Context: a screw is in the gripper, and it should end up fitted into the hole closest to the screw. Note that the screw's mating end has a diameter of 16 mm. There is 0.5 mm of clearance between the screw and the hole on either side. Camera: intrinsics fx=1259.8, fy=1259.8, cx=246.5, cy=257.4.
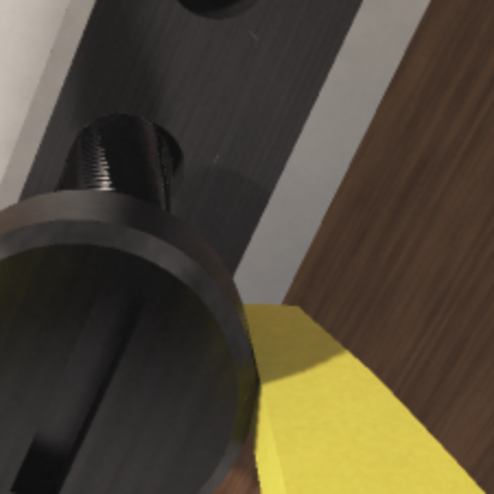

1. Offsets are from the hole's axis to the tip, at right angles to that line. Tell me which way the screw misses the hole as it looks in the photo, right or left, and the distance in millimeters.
Left, 2.1 millimeters

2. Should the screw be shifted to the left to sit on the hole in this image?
No

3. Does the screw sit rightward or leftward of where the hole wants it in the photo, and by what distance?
Leftward, 2.1 mm

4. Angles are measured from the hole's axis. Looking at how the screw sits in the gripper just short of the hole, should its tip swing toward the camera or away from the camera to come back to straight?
Its tip should swing 9° toward the camera.

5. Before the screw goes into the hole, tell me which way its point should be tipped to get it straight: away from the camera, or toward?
Toward

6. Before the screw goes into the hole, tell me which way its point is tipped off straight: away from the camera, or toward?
Away

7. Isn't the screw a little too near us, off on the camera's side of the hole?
Yes

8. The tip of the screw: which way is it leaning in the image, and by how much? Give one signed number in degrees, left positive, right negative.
-2°
